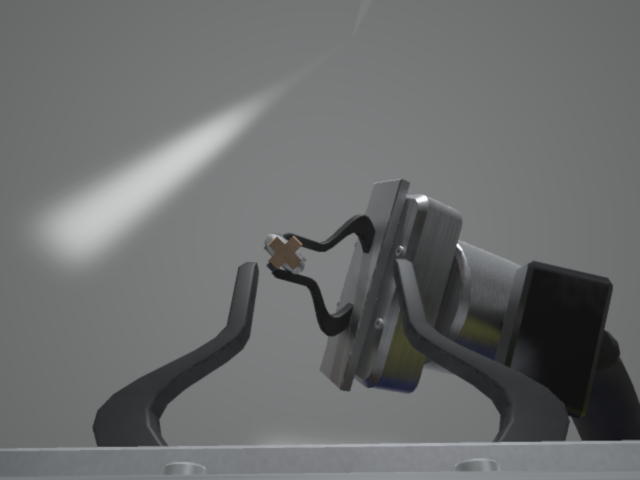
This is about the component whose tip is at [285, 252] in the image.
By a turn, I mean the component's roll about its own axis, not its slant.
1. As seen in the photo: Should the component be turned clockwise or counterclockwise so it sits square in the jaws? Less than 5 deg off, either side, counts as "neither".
Counterclockwise
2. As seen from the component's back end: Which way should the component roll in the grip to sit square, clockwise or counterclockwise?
Clockwise
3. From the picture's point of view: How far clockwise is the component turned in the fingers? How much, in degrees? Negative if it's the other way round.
+28
